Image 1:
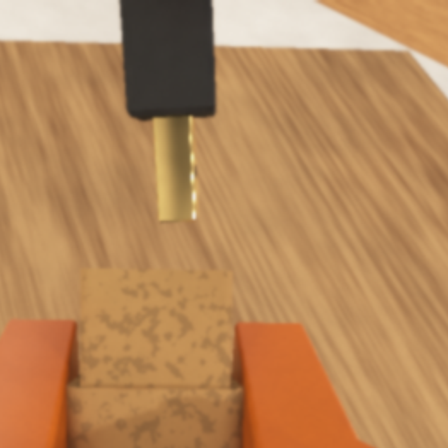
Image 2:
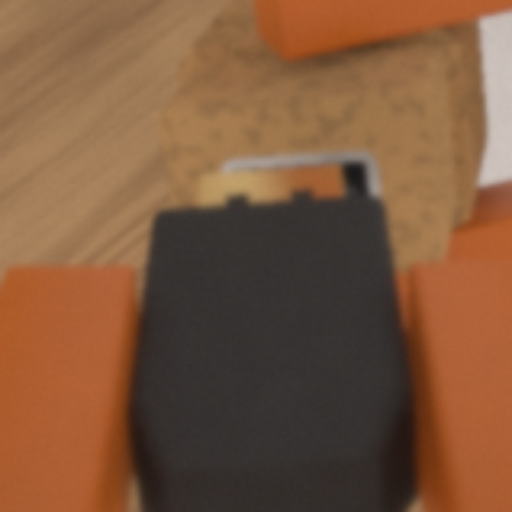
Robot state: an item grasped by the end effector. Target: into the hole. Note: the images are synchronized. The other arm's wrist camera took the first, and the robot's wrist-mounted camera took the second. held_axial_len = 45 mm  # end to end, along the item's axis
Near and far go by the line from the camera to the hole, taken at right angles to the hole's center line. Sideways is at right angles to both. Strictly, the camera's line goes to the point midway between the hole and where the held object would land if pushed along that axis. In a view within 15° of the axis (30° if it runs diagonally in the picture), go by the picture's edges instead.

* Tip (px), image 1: (179, 217)
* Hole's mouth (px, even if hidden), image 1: (156, 274)
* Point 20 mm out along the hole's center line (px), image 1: (158, 110)
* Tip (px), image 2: (271, 192)
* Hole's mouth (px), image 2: (301, 190)
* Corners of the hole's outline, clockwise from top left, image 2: (230, 169), (366, 160), (372, 212), (238, 220)
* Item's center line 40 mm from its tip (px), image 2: (274, 461)
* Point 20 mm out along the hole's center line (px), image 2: (255, 286)
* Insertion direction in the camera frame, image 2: [0.19, -0.52, 0.83]
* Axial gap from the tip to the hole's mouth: 7 mm
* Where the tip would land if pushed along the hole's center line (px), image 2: (287, 162)
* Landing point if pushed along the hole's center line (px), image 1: (178, 275)
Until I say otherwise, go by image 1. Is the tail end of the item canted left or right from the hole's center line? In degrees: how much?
Left, 4 deg
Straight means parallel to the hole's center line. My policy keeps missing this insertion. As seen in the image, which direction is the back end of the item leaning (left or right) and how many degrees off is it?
Left, 4 degrees
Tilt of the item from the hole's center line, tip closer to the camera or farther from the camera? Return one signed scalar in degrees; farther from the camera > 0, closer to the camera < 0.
11
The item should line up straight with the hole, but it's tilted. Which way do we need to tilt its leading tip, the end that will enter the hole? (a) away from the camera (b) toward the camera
b
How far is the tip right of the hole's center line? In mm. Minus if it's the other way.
3
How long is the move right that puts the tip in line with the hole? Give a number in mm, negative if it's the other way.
-3
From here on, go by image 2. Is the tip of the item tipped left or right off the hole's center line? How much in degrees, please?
Left, 12 deg
